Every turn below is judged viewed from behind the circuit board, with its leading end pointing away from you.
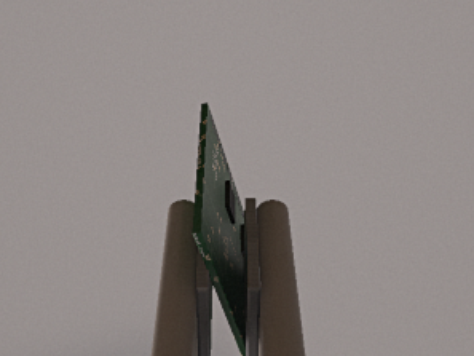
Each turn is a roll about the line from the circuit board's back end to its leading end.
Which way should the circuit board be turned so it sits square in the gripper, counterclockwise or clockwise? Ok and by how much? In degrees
clockwise, 14.9°
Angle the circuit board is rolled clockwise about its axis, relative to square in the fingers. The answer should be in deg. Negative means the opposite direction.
-14.9
